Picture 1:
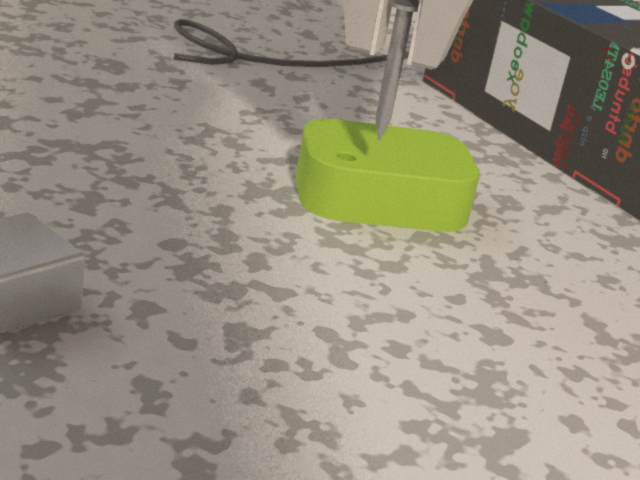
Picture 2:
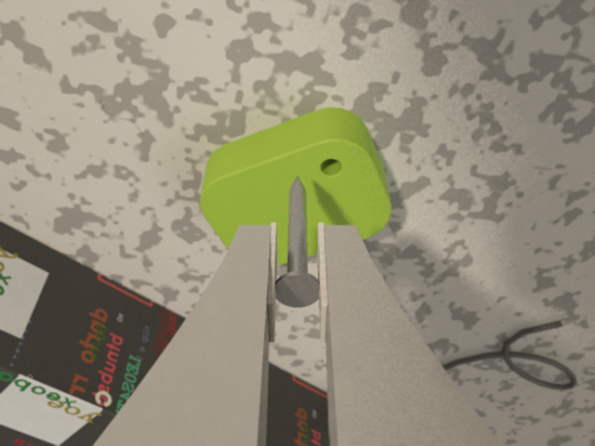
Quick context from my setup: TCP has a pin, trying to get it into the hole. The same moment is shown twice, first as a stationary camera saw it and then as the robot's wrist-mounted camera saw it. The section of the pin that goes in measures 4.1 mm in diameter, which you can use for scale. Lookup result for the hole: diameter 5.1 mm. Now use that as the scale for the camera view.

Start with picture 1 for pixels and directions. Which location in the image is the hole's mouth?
(346, 156)

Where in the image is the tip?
(378, 140)

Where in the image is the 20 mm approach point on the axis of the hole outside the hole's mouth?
(360, 83)

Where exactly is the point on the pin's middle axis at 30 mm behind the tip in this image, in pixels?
(401, 25)

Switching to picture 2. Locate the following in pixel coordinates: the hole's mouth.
(331, 168)

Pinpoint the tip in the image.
(297, 176)

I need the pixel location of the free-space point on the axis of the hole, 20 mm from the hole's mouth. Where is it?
(334, 221)

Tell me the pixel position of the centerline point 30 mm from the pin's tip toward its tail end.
(297, 269)

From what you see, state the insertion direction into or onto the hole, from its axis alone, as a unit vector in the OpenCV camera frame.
[0.00, -0.66, 0.75]

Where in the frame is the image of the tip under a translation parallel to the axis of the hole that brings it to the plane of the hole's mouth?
(297, 156)

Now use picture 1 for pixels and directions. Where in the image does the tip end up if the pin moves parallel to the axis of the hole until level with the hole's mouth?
(373, 168)

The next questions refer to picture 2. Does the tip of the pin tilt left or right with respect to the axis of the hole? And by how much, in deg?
0°

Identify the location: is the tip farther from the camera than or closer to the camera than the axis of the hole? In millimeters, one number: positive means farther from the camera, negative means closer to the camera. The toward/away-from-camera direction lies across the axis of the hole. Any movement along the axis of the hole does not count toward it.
-3.8

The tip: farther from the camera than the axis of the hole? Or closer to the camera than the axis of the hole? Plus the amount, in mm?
closer, 3.8 mm

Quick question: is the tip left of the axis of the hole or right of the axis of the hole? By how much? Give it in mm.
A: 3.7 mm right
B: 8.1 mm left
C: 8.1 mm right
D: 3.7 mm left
B

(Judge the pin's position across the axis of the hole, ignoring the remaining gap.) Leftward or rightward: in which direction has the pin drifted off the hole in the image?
Leftward
